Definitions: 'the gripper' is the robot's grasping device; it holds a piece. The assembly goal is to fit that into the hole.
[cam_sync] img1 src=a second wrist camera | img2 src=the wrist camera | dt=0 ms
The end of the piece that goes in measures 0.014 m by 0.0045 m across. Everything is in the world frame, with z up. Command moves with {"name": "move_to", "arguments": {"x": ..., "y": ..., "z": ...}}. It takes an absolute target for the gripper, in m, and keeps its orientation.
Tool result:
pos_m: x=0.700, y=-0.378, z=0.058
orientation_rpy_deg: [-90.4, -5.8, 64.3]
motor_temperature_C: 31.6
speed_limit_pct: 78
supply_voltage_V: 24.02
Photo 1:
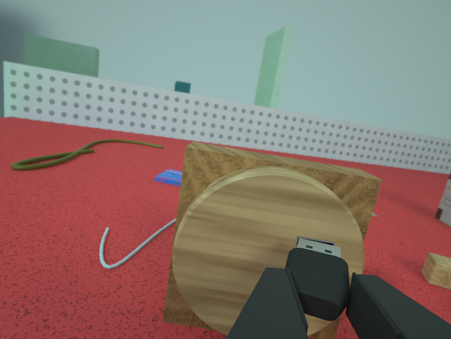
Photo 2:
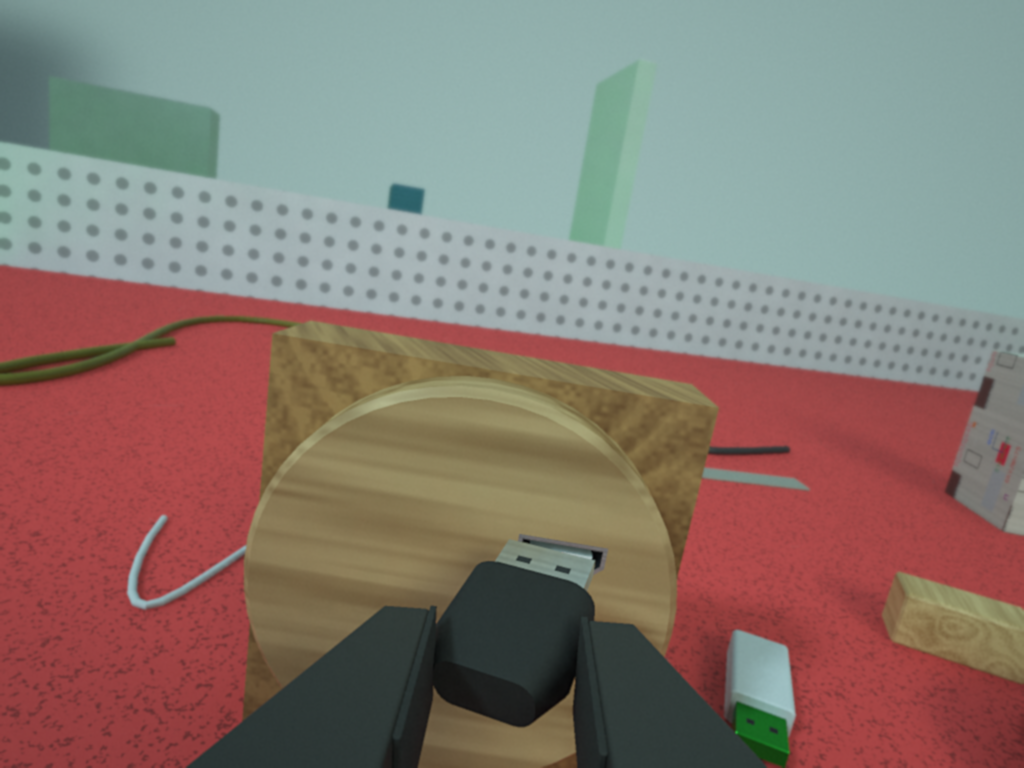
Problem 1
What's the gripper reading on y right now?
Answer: -0.378 m
